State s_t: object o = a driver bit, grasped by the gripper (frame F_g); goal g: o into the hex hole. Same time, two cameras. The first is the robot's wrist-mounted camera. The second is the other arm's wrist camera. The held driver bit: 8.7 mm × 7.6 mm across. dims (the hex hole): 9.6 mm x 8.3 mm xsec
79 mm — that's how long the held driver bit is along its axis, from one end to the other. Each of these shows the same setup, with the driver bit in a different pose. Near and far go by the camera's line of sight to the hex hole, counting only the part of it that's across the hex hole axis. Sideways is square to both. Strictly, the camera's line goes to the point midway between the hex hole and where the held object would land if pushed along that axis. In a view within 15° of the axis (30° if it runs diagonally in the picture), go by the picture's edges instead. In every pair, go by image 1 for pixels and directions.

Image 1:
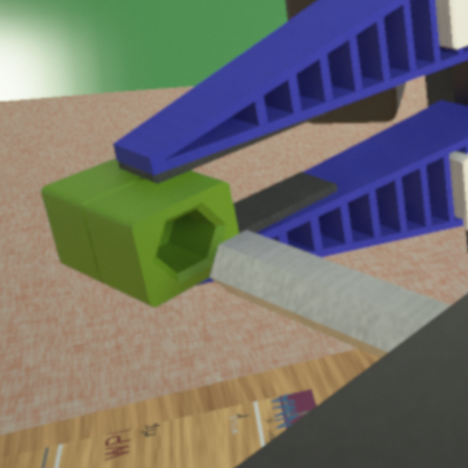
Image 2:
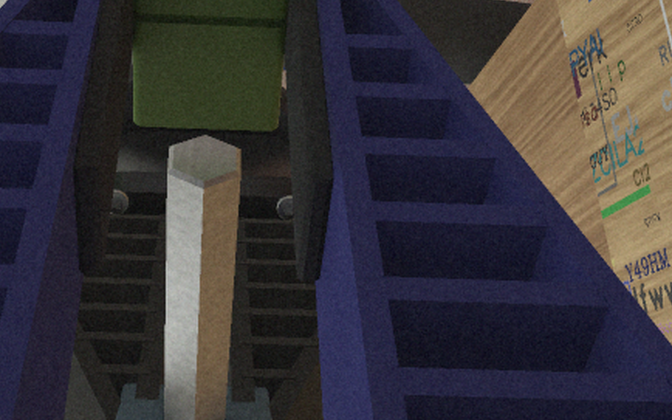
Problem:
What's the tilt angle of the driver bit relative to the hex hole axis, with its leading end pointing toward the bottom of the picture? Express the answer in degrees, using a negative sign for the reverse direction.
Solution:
0

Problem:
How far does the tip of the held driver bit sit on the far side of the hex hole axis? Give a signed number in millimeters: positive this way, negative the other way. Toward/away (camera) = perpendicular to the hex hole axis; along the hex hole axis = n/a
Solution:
0.0

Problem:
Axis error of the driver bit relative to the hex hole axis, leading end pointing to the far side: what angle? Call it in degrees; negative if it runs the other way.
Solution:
0

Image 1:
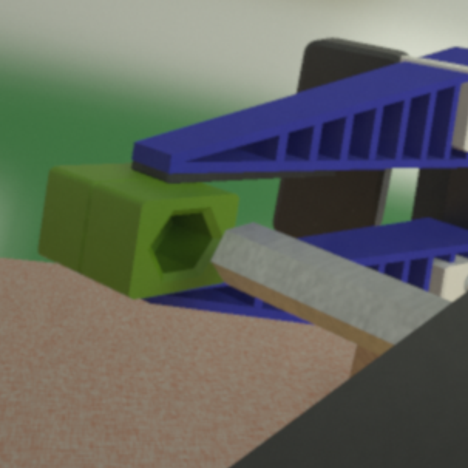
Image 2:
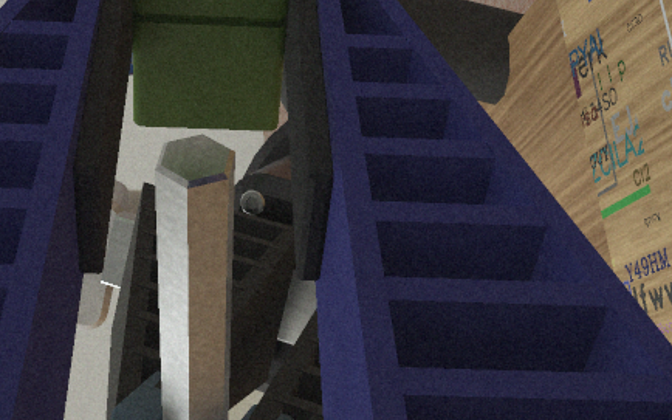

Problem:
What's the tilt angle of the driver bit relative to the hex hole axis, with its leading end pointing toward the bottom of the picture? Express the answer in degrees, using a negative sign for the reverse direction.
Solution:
-1

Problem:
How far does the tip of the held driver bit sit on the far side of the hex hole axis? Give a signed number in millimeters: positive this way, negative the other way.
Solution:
1.2
